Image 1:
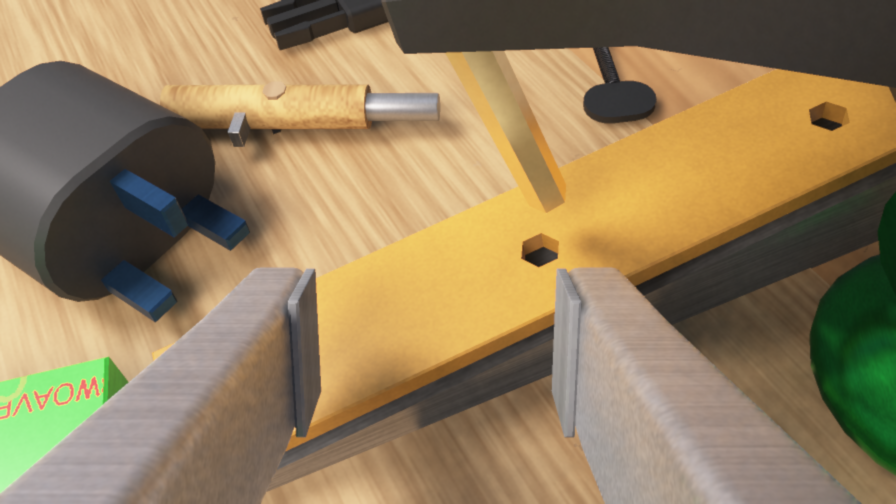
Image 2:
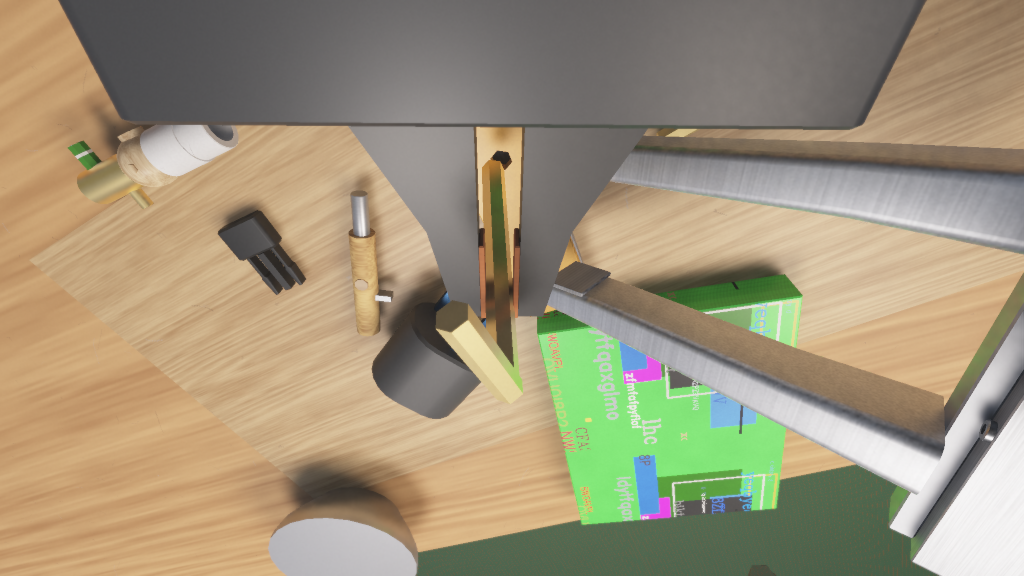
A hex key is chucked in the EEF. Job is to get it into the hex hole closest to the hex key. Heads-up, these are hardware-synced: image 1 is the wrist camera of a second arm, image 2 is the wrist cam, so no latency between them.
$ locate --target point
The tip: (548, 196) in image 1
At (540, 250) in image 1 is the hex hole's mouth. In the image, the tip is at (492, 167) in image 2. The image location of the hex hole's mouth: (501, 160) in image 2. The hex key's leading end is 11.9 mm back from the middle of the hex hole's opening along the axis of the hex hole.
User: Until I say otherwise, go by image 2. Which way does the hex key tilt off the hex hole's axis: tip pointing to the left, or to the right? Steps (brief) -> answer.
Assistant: Tip at (492, 167)
50 mm back along its center line: (499, 286)
If it were straight, that would be at (487, 257)
The difference has a component of 12.6 px to the right
At about 3.98 px/mm, that's 12.6 / 3.98 = 3.2 mm
Its back end leans asin(3.2 / 50) = 4° that way, so its tip points to the left
Answer: Left
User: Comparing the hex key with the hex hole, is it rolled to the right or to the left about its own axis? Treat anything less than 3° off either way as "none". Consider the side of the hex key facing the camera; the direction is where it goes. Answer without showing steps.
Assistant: none
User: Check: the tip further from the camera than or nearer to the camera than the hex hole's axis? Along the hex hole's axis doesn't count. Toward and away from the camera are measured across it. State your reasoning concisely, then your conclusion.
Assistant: Image 2: tip at (492, 167), hex hole at (501, 160)
Image 1: tip at (548, 196), hex hole at (540, 250)
Let g be the gap along the axis, d the offset away from image 2's camera, and s the offset to the right in image 2
s ≈ -2.7 mm
In image 2 it looks 2.5 mm out along the axis: 0.41 g + 0.91 d + 0.02 s = 2.5
In image 1 it looks 8.9 mm out along the axis: 0.58 g + 0.08 d - 0.81 s = 8.9
Solving: g = 11.9 mm, d = -2.6 mm
Answer: Nearer
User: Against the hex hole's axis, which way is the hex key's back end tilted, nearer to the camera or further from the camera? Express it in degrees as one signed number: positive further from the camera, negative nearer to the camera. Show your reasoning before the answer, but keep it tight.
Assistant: If it were straight, the hex key would be seen about 25° from end-on
It's seen about 37° from end-on
Its back end leans 37 - 25 = 12° further from the camera, so its tip points nearer to the camera
Answer: 12
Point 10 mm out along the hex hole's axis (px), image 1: (534, 217)
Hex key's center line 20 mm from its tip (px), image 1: (512, 125)
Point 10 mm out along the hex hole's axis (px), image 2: (500, 173)
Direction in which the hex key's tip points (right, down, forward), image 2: [-0.06, -0.77, 0.63]
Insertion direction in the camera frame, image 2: [0.00, -0.63, 0.78]
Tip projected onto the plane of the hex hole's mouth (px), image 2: (493, 152)
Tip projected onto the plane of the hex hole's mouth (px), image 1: (553, 237)
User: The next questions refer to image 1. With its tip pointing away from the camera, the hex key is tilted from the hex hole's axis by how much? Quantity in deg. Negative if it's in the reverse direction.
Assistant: 3
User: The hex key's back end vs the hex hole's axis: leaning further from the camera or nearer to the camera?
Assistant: Nearer
